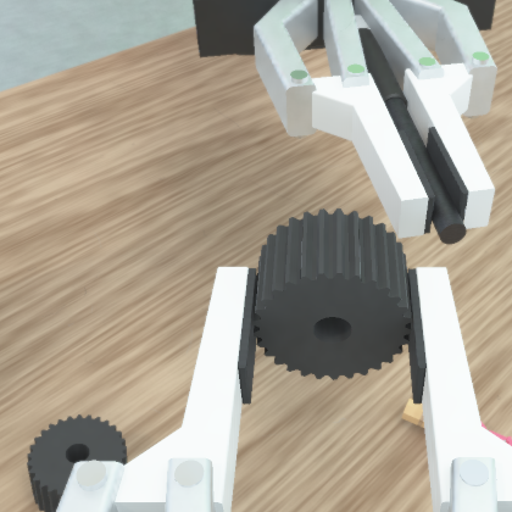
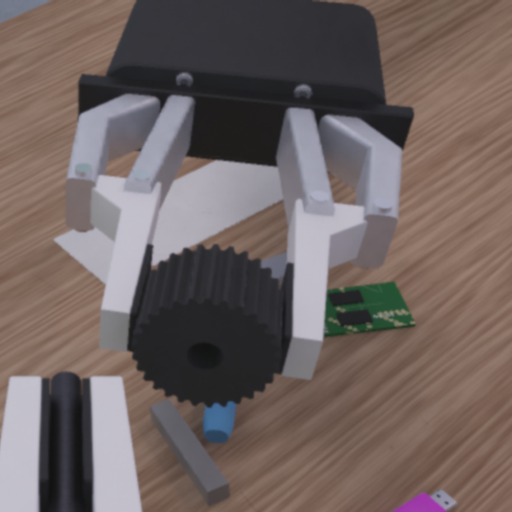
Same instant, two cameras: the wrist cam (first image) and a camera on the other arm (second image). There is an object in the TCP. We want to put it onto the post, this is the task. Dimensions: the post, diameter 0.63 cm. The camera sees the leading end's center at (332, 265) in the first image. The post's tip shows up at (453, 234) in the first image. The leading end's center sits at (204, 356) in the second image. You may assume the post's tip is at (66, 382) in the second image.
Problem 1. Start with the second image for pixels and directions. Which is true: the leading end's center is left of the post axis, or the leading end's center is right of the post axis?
Right
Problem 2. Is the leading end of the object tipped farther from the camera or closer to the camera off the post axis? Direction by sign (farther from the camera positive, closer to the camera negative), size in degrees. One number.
0
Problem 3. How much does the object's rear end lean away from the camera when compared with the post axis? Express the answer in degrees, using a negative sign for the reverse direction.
0
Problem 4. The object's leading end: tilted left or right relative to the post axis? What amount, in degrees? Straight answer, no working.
Left, 12°
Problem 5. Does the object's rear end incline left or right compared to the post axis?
Right
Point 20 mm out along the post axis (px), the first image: (483, 298)
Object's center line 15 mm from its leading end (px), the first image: (332, 317)
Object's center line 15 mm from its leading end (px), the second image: (211, 310)
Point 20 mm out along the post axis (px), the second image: (66, 319)
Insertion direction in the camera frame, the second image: [0.00, 0.68, -0.73]
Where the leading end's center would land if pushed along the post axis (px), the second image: (208, 375)
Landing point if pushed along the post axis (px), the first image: (326, 245)
